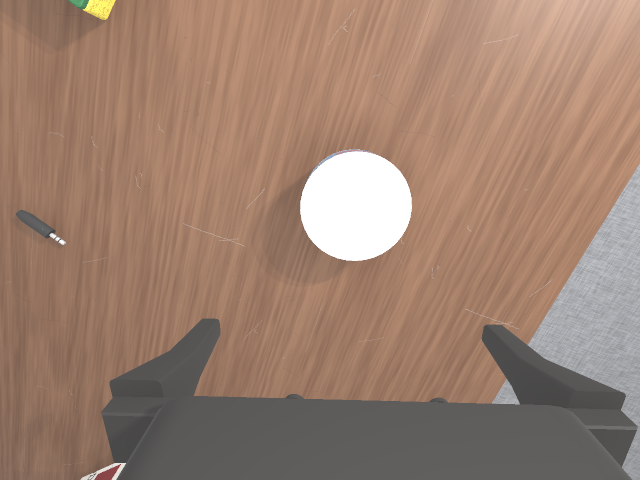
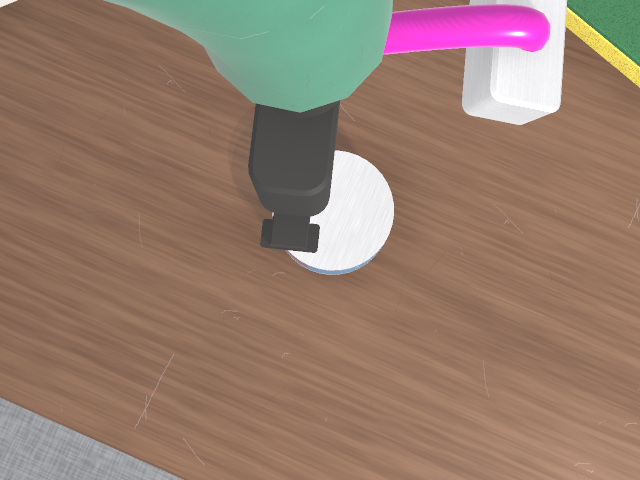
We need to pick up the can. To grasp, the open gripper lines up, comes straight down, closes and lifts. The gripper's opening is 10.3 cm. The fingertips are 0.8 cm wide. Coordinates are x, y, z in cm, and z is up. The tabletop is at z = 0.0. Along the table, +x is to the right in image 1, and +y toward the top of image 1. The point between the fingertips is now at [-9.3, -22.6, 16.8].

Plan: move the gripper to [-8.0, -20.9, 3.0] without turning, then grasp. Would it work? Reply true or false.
true

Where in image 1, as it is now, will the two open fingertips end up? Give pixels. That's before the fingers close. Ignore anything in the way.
[290, 208] and [422, 210]

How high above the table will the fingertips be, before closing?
3.0 cm
